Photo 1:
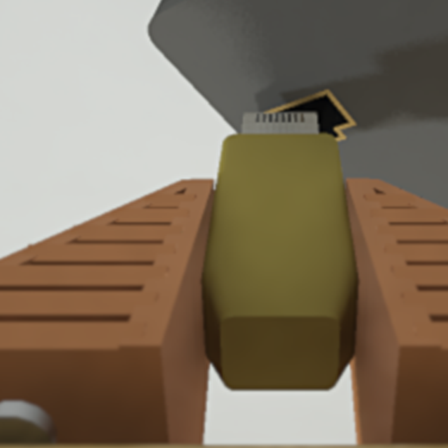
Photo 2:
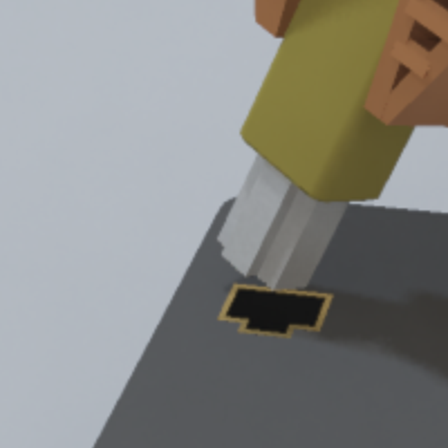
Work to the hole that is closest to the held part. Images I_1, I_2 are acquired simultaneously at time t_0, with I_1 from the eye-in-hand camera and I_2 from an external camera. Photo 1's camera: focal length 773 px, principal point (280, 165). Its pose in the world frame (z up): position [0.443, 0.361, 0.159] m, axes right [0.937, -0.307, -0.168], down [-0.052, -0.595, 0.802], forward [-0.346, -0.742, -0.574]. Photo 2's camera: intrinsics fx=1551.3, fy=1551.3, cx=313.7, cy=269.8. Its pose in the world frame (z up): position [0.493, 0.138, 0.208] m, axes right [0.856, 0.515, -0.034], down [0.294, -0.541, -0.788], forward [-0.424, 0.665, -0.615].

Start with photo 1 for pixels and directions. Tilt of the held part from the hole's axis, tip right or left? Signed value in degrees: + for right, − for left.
-7
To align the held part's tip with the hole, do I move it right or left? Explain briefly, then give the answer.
Tip at (280, 131), hole at (308, 118)
Gap along the axis ≈ 4.5 mm
Pushed straight in, it lands at (286, 111)
Its miss has a component of 23.5 px left
Scale that way ≈ 6.04 px/mm
Offset = 23.5 / 6.04 = 3.9 mm
Answer: right
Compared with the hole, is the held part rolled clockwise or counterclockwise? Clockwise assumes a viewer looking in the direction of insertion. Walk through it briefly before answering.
Across its tip, its midline runs from (244, 131) to (315, 131)
Matched to the hole, that would run from (250, 148) to (310, 113)
So it's rolled about 33° clockwise
Answer: clockwise
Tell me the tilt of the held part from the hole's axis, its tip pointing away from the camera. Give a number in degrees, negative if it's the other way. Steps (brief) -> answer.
If it were straight, the held part would be seen about 49° from end-on
It's seen about 25° from end-on
Its tail end leans 49 - 25 = 24° closer to the camera, so its tip points farther from the camera
Answer: 24
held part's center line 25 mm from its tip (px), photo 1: (280, 209)
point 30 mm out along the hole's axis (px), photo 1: (266, 269)
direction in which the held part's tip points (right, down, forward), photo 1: [0.00, -0.46, 0.89]
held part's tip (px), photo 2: (260, 264)
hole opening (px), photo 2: (275, 307)
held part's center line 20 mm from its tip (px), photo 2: (324, 135)
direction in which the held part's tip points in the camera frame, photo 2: [-0.41, 0.82, 0.40]
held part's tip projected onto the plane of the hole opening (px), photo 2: (262, 293)
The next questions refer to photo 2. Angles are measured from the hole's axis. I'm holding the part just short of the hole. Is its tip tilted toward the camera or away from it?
Toward the camera.
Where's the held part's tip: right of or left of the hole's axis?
left
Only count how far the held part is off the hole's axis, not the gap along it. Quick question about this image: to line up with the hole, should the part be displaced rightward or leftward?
It should be displaced rightward.
